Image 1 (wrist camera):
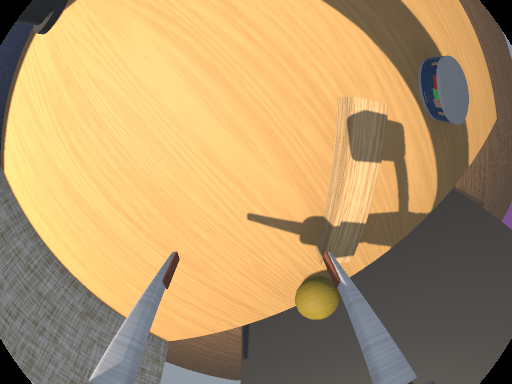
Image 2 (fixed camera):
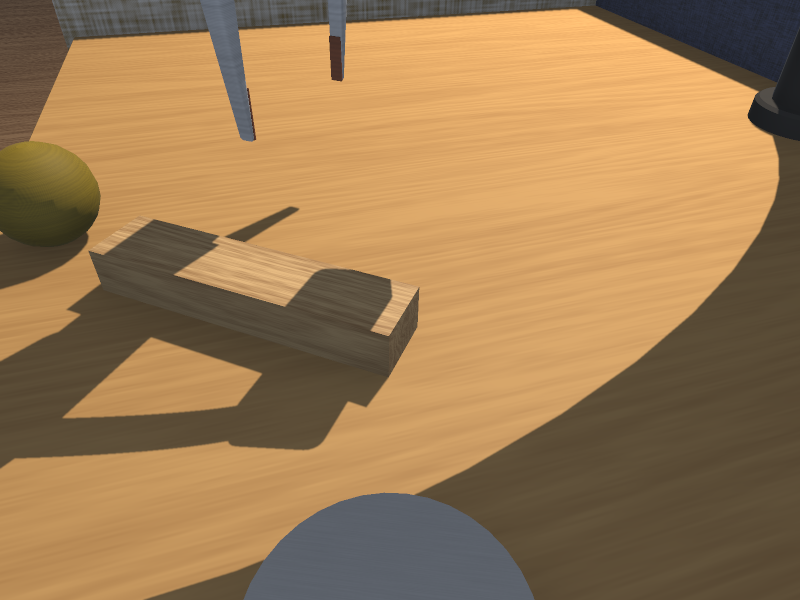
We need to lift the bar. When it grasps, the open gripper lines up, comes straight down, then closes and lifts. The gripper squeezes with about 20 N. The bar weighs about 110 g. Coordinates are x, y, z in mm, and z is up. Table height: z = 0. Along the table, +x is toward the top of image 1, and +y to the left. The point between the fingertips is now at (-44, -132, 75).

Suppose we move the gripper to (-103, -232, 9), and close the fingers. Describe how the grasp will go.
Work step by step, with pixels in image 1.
Open fingertips: (294, 252) and (366, 245)
Their height above the table: 9 mm
Way in: clear.
The fingers overlap it by 18 mm from their tips.
Width at the pads: 39 mm
Once gripped, the pads press on it head-on.
Weight: about 110 g
Center of mass: (351, 190), 81 mm horizontally from the middle of where it's gripped
The pads can hold that.
Answer: It's held firmly, and lifts cleanly.
